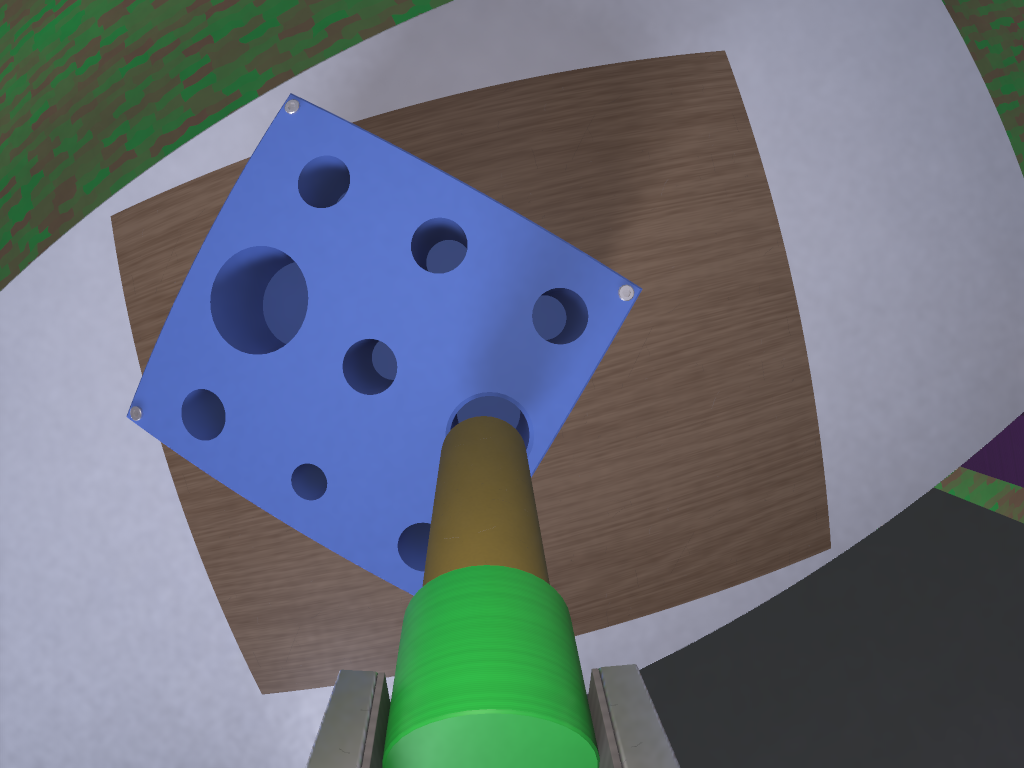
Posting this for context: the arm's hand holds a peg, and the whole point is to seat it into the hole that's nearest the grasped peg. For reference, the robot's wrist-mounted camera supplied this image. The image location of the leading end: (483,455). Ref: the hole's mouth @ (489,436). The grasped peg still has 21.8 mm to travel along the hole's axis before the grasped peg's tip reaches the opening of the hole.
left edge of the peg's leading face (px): (441,456)
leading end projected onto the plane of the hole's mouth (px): (483,443)
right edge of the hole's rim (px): (529,435)

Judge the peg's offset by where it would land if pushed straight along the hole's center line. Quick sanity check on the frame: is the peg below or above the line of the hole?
Below
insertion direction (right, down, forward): [-0.05, -0.10, 0.99]

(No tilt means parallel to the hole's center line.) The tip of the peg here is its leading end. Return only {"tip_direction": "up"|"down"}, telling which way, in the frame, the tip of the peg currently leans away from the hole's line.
{"tip_direction": "up"}

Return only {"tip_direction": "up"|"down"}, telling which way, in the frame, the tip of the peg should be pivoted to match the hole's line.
{"tip_direction": "down"}
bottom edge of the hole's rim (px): (490,474)

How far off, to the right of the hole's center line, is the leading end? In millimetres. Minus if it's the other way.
-2.5

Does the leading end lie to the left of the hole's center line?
yes
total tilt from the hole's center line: 12°
